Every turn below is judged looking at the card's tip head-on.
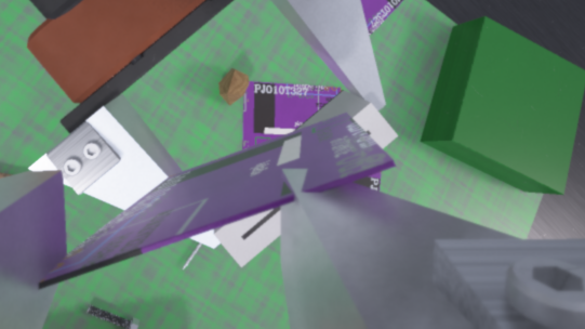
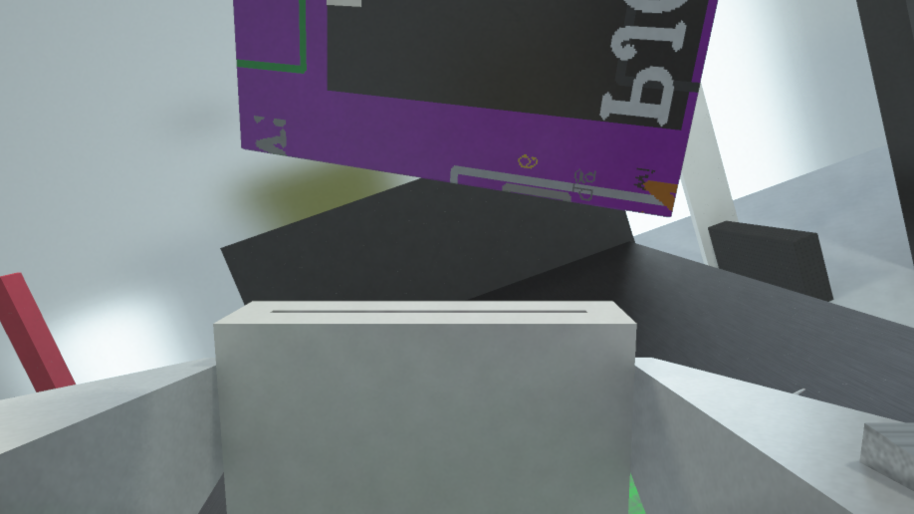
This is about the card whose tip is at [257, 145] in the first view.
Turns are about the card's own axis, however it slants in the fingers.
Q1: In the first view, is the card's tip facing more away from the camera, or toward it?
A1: away

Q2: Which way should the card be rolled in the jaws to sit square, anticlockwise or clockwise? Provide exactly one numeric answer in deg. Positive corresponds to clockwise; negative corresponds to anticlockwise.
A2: -20
